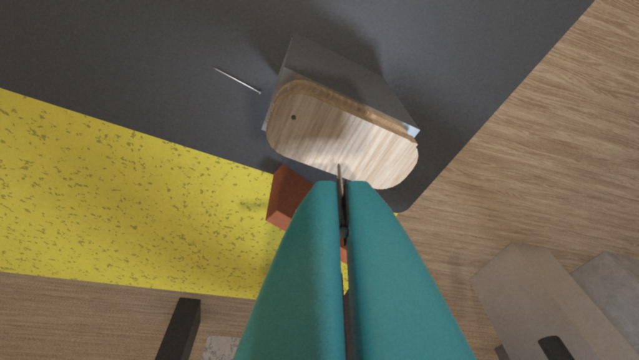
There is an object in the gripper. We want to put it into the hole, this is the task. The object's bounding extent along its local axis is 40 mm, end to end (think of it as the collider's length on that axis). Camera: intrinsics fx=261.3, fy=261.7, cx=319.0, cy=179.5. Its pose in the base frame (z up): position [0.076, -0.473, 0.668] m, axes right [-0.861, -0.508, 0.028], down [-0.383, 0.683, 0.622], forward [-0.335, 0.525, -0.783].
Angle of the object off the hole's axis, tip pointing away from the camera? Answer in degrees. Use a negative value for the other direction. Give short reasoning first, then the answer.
Tip at (338, 163)
30 mm back along its center line: (342, 211)
If it were straight, that would be at (346, 213)
The difference has a component of 1.5 px nearer to the camera
At about 2.06 px/mm, that's 1.5 / 2.06 = 0.7 mm
Its rear end leans asin(0.7 / 30) = 1° that way, so its tip points further from the camera
Answer: 1
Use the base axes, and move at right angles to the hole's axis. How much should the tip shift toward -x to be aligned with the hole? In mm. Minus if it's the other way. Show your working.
Move to the right ≈ -19.1 mm, along [-0.85, -0.53, 0.00]
Move further from the camera ≈ -14.5 mm, along [-0.53, 0.85, 0.00]
x: -19.1 × -0.85 + -14.5 × -0.53 = 23.9 mm
Answer: -23.9
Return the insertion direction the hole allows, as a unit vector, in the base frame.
[0.00, 0.00, -1.00]
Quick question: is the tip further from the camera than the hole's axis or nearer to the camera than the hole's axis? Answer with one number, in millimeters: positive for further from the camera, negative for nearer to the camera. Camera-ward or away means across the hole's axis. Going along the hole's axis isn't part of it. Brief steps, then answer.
Tip at (338, 163), hole at (293, 117)
Gap along the axis ≈ 15.9 mm
Pushed straight in, it lands at (335, 144)
Its miss has a component of 28.1 px further from the camera
Scale that way ≈ 1.94 px/mm
Offset = 28.1 / 1.94 = 14.5 mm
Answer: 14.5
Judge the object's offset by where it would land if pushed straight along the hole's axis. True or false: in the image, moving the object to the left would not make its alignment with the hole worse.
True
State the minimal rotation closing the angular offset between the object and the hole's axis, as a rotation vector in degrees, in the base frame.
[0, -3, 0]
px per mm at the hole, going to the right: 2.2
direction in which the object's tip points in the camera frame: [0.02, -0.60, 0.80]
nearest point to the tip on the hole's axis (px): (291, 134)
